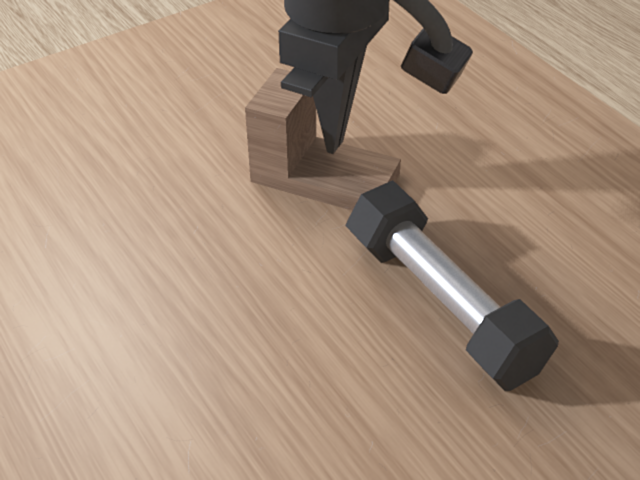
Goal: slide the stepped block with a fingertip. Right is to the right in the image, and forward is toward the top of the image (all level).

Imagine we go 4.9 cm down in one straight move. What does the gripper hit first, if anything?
The stepped block
